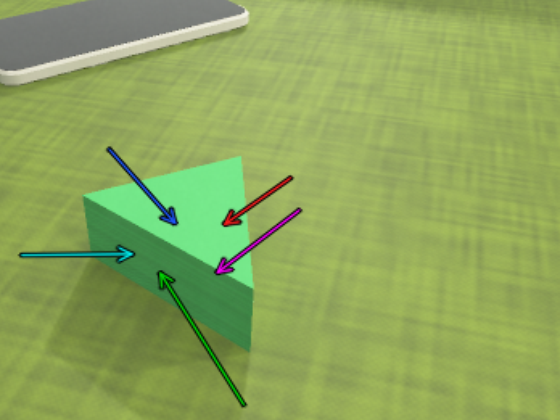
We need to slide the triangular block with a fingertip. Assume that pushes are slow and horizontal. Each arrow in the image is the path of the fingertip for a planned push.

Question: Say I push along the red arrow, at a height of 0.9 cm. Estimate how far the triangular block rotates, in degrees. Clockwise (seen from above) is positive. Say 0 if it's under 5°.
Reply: -22
